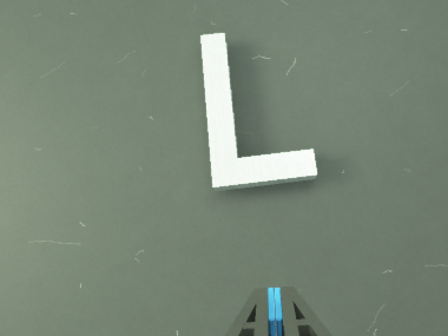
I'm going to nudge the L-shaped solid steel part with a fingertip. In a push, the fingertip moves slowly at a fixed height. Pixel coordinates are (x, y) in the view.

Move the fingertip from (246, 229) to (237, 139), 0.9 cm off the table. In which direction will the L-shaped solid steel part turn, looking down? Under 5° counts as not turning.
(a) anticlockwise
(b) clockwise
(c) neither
c
